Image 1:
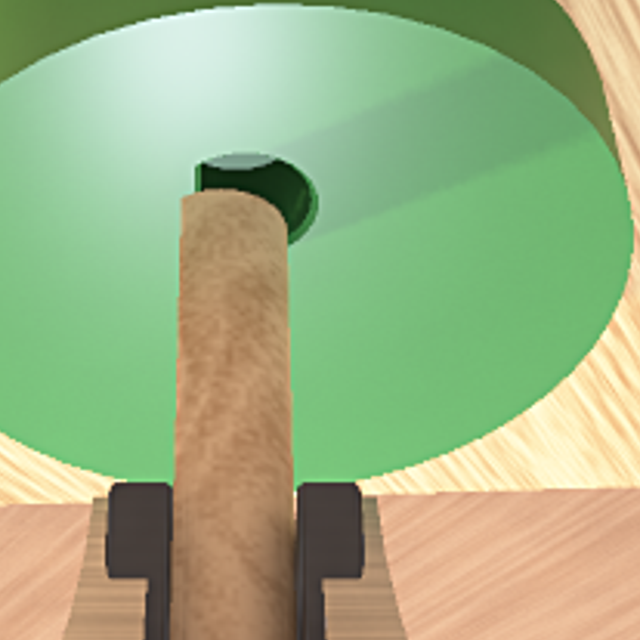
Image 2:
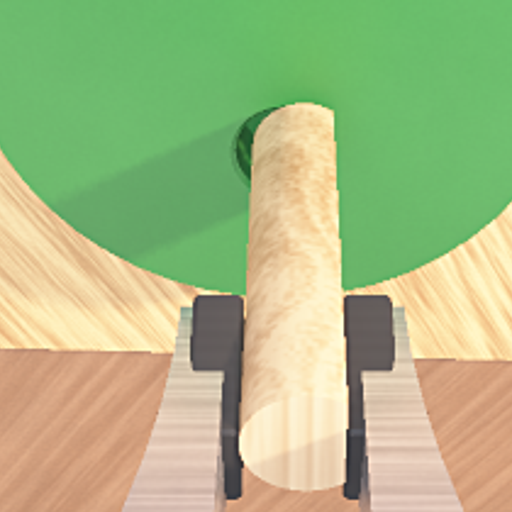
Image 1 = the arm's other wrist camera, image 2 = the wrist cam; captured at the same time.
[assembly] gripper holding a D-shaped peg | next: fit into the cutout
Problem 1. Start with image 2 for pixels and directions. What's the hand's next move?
Move the D-shaped peg 2 mm to the left and 3 mm further from the camera. Then push it straight in.
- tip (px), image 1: [220, 235]
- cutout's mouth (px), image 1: [242, 207]
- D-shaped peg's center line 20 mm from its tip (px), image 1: [219, 380]
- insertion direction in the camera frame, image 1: [-0.03, -0.84, 0.54]
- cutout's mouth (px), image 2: [286, 155]
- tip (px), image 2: [303, 147]
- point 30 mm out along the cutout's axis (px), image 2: [278, 282]
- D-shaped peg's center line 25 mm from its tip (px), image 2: [304, 251]
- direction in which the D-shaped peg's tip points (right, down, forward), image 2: [0.00, -0.64, 0.77]
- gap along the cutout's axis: 2 mm
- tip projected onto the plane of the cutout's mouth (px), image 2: [303, 141]
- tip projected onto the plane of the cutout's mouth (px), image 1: [220, 223]
